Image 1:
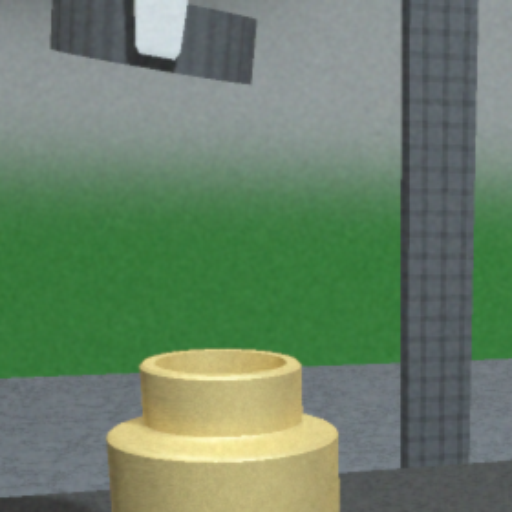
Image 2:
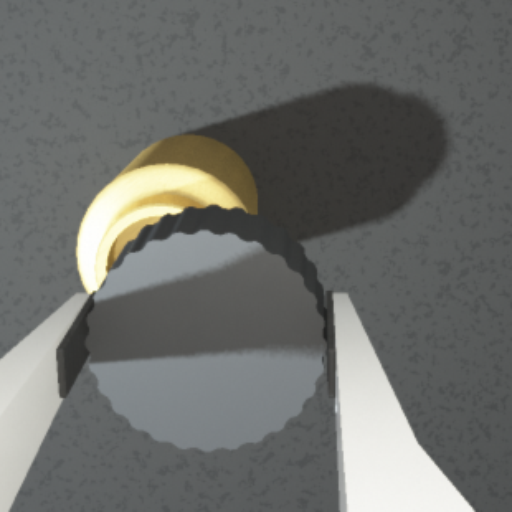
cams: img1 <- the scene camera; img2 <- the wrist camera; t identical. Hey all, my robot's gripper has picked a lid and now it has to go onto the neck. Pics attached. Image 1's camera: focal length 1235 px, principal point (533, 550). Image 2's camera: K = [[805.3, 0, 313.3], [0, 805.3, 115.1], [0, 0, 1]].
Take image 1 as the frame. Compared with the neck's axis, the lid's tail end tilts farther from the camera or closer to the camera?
Closer
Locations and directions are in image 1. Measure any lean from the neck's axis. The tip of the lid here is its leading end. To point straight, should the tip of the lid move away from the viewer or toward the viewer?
toward
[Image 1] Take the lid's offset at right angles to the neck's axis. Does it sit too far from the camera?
Yes.
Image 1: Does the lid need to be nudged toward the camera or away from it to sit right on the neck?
Toward it
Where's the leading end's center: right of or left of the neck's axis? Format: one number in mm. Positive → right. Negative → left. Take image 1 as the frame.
-12.9
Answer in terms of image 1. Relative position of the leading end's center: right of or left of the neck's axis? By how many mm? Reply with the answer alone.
Left, 12.9 mm
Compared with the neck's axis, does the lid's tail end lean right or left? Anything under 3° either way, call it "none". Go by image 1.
Right
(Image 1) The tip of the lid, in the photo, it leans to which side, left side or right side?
left
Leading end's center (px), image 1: (153, 67)
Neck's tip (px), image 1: (221, 362)
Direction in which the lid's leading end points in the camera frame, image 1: [-0.17, 0.93, 0.34]
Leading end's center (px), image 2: (215, 309)
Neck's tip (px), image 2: (160, 268)
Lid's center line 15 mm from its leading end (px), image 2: (206, 343)
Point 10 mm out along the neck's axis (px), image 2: (156, 278)
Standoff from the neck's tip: 70.8 mm
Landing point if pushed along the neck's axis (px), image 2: (228, 231)
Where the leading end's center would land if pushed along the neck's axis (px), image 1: (169, 349)
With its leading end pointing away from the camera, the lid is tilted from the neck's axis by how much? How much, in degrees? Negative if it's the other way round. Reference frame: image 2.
-7.7
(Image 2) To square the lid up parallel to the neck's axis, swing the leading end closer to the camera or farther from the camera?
Farther
